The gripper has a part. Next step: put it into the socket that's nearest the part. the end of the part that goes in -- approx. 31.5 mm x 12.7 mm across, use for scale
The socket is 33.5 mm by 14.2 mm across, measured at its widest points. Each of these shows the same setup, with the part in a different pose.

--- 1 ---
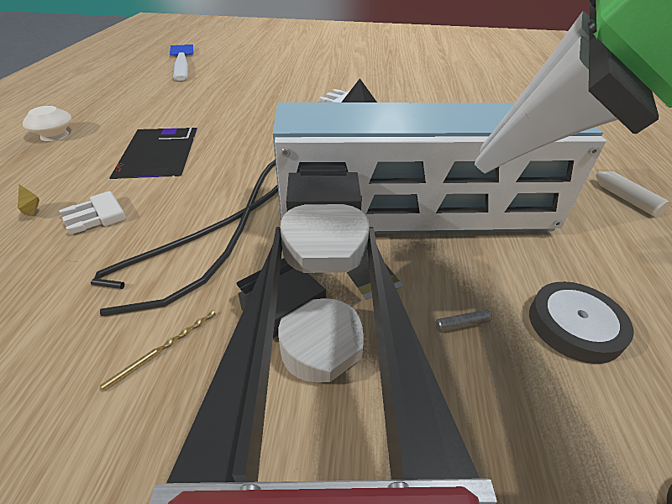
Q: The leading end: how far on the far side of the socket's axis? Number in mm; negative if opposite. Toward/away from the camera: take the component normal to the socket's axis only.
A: -0.7
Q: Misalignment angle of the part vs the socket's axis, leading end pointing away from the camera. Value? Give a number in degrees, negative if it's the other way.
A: -1
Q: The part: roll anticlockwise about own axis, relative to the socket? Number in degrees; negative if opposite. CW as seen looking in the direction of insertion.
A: 0
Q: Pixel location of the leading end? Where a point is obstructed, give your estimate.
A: [323, 175]

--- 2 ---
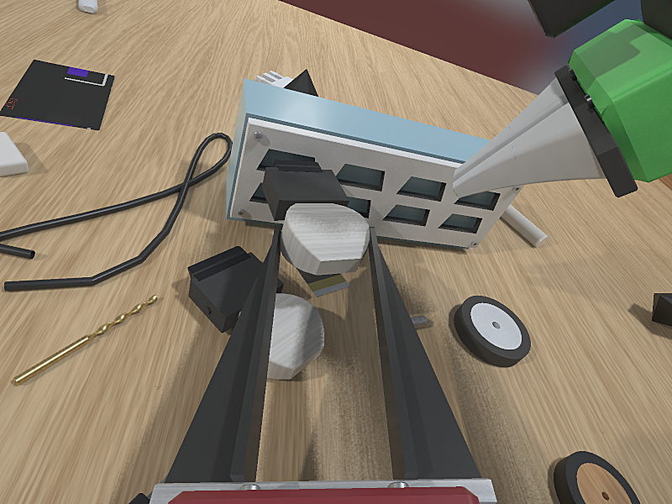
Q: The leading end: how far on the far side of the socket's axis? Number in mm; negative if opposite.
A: 1.0
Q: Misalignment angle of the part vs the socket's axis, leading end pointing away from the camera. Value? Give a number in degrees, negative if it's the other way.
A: -4
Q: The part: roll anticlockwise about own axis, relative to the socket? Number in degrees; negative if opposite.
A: 2
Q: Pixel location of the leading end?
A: [293, 170]
